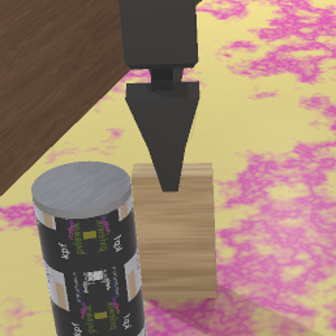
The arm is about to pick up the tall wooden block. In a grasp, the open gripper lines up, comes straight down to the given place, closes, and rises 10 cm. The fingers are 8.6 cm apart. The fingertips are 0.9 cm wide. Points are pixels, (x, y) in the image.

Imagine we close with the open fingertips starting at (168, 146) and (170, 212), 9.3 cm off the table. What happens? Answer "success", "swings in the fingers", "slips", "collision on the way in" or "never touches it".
success
